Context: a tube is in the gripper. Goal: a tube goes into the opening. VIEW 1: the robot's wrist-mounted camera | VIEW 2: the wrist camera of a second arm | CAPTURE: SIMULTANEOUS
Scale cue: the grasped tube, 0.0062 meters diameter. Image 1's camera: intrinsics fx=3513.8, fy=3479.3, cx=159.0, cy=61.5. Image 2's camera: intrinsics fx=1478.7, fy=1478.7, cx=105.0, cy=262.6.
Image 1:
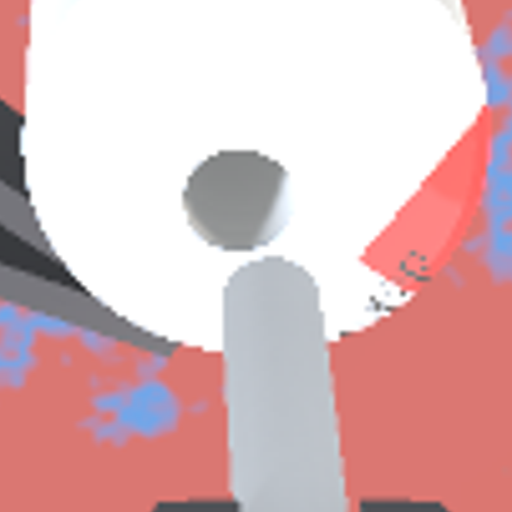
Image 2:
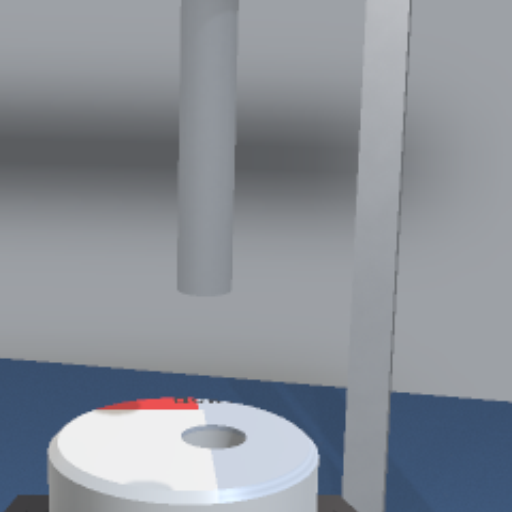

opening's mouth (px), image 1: [239, 200]
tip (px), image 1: [271, 301]
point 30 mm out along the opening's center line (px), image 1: [256, 399]
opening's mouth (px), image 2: [213, 436]
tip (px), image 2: [204, 288]
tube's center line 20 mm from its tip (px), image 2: [207, 113]
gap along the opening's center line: 17.6 mm
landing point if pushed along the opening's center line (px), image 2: [201, 434]
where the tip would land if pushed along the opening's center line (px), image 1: [260, 191]

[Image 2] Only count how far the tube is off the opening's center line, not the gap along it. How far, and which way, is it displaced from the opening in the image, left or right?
1.4 mm left

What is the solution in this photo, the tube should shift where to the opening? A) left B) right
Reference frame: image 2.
B

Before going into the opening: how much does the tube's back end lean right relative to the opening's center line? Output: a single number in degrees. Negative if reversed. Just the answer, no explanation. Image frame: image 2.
0

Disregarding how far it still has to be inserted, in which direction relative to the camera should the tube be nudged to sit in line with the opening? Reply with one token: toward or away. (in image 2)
toward

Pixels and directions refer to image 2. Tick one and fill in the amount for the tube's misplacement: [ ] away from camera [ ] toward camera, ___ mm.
Away from camera, 0.6 mm
